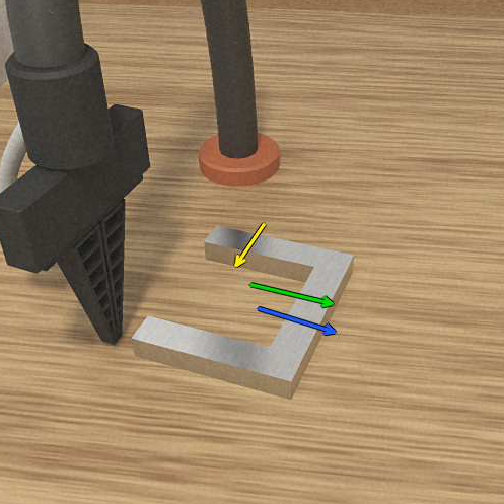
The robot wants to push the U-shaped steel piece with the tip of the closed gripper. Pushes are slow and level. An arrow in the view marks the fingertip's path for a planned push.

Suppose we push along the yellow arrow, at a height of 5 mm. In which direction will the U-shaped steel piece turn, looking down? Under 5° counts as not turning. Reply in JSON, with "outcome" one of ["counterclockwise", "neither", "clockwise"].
{"outcome": "counterclockwise"}
